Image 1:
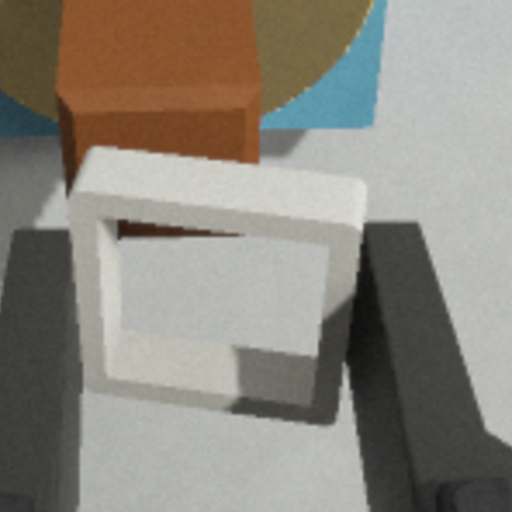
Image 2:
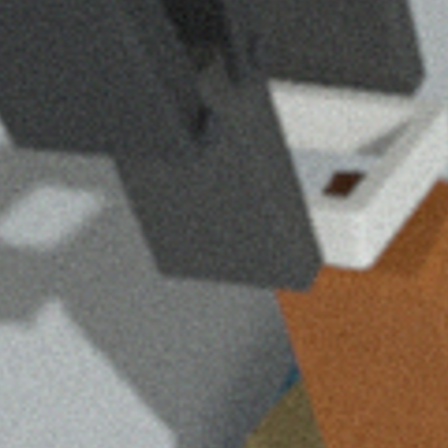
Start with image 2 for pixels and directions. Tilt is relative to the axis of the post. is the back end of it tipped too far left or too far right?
right

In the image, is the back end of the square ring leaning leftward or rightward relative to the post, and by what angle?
Rightward, 9°

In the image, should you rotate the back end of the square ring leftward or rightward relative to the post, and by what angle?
Leftward, 9°

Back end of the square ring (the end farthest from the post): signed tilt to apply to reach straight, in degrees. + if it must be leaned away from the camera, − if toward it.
-9°

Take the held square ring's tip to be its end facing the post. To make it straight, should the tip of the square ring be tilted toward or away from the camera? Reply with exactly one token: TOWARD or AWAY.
AWAY

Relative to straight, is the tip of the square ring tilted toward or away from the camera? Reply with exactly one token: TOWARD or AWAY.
TOWARD

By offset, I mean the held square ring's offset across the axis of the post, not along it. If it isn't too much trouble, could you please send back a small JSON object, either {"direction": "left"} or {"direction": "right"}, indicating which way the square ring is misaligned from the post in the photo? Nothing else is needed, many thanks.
{"direction": "left"}

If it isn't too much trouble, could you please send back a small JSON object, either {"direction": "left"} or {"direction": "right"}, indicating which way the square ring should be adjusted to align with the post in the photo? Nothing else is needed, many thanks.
{"direction": "right"}

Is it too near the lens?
Yes

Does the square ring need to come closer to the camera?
No.

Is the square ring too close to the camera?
Yes.
